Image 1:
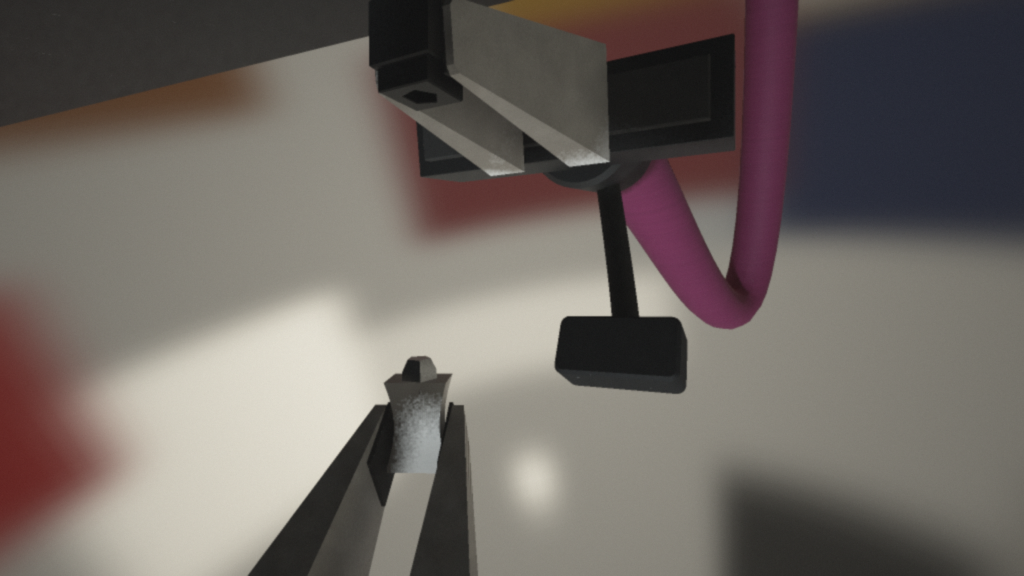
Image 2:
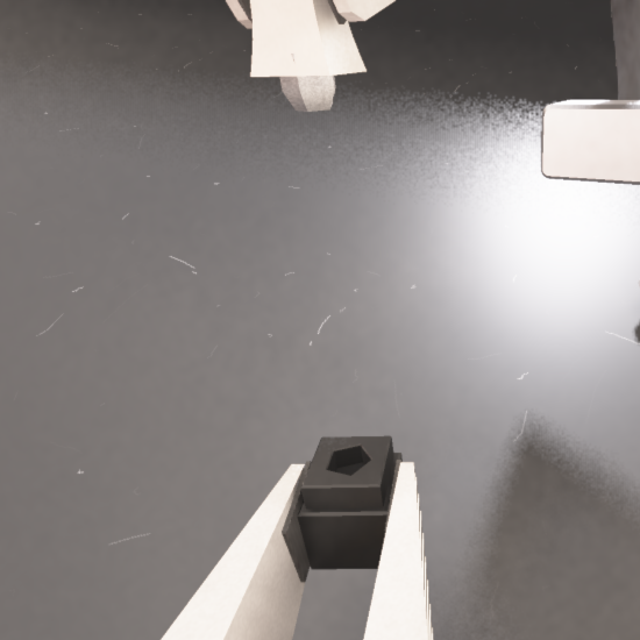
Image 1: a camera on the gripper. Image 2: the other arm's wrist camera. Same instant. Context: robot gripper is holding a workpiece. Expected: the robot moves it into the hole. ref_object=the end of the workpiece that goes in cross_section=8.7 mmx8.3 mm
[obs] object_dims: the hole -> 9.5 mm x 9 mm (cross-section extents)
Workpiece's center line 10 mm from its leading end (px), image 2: (303, 40)
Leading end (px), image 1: (418, 358)
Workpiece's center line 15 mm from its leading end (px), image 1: (420, 415)
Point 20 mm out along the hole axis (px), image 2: (334, 382)
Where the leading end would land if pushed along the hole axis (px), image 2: (368, 440)
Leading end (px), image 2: (315, 109)

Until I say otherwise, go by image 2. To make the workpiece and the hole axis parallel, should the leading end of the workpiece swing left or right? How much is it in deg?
1° left
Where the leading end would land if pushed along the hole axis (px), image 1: (415, 87)
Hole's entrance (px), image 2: (348, 459)

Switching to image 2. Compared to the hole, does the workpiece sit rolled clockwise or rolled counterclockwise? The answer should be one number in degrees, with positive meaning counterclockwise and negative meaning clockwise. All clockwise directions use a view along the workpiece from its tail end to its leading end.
-24

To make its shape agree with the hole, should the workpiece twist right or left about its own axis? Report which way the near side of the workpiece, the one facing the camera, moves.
Right
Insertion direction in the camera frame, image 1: [-0.01, -1.00, -0.02]
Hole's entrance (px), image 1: (421, 97)
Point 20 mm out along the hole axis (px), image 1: (422, 171)

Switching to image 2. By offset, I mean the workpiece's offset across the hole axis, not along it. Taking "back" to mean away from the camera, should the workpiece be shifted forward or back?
forward

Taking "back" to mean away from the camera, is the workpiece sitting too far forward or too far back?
too far back
